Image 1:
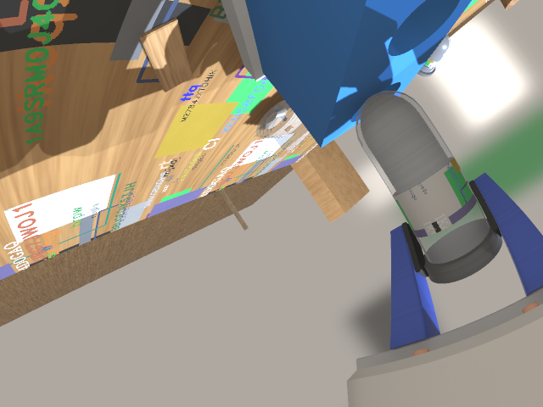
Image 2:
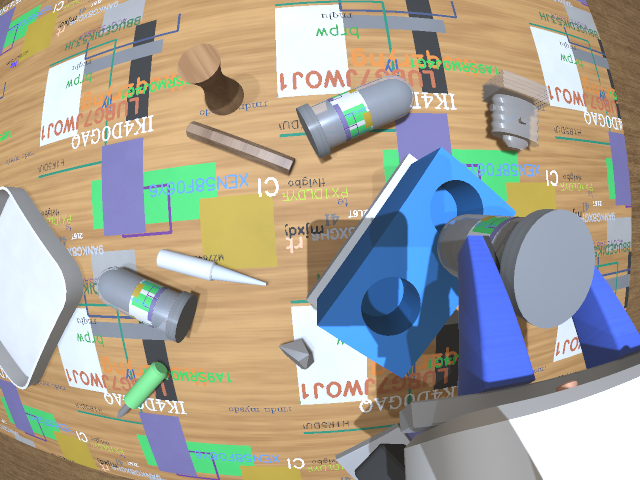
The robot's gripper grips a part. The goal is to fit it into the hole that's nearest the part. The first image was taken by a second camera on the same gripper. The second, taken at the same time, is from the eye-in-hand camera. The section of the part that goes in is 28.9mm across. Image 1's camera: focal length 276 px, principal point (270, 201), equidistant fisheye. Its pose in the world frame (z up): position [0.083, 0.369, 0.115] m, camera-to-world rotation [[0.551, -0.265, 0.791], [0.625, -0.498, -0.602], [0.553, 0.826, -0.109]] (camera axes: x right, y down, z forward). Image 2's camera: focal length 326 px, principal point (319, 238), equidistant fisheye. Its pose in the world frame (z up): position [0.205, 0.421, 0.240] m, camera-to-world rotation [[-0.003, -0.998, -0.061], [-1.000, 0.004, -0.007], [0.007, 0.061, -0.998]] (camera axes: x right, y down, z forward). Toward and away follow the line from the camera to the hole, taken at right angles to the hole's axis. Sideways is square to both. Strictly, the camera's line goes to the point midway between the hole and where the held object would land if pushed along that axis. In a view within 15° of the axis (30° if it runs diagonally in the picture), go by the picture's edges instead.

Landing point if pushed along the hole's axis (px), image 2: (454, 243)
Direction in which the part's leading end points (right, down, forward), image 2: [-0.04, -0.09, 1.00]
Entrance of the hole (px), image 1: (376, 102)
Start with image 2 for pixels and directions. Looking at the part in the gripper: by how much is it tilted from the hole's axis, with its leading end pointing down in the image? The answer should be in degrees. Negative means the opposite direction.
-2
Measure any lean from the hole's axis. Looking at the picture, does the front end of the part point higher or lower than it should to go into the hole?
higher
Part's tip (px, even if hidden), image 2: (454, 243)
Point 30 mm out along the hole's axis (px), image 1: (416, 157)
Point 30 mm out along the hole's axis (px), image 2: (487, 208)
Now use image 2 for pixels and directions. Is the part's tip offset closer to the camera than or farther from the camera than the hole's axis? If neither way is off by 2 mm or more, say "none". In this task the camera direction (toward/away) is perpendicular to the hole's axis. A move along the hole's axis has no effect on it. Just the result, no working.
none
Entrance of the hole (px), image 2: (457, 210)
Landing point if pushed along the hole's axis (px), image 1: (370, 97)
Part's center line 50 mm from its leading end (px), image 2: (514, 258)
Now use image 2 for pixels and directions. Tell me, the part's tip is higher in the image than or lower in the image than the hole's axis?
Lower
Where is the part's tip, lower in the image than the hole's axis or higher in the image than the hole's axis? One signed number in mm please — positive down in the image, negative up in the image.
16.1
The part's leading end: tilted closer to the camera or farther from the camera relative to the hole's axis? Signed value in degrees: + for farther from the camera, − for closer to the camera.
-2
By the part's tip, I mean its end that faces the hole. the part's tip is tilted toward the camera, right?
yes
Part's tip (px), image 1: (371, 98)
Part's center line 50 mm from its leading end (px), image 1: (440, 206)
